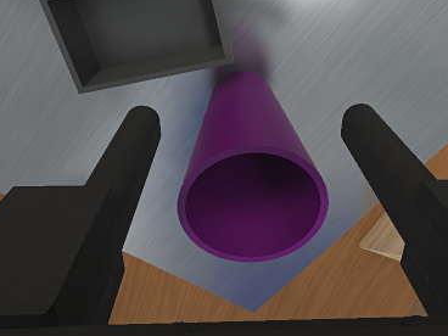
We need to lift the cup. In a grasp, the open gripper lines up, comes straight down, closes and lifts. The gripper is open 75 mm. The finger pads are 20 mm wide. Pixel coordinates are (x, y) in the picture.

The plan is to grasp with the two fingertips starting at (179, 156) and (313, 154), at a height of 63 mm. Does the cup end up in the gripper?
Yes.
